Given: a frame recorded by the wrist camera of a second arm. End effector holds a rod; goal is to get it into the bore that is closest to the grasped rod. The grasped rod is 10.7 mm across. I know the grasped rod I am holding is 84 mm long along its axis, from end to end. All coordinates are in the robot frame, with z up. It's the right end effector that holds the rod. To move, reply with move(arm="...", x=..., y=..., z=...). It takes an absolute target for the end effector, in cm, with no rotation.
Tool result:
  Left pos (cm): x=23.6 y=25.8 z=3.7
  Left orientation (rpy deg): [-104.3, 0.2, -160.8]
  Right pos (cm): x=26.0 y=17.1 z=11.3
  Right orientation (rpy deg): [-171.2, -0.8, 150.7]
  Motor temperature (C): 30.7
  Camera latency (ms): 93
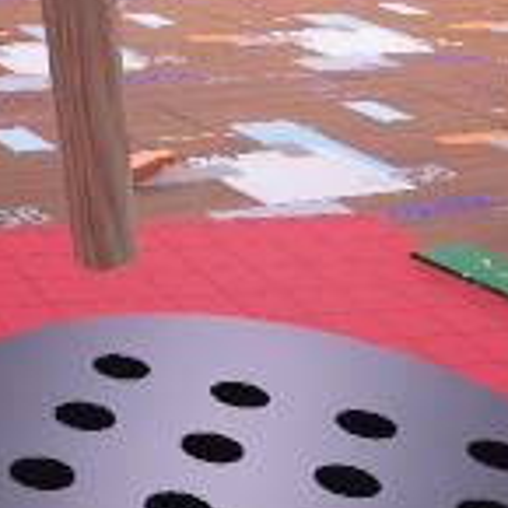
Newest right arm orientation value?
[-171.2, -0.8, 150.7]
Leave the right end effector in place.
move(arm="right", x=26.0, y=17.1, z=11.3)
